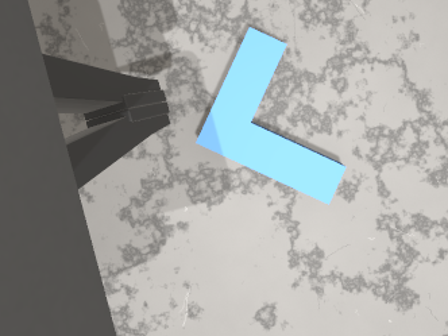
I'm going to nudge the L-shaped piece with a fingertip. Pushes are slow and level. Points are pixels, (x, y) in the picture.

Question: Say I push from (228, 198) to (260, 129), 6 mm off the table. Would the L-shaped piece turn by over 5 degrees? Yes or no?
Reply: No
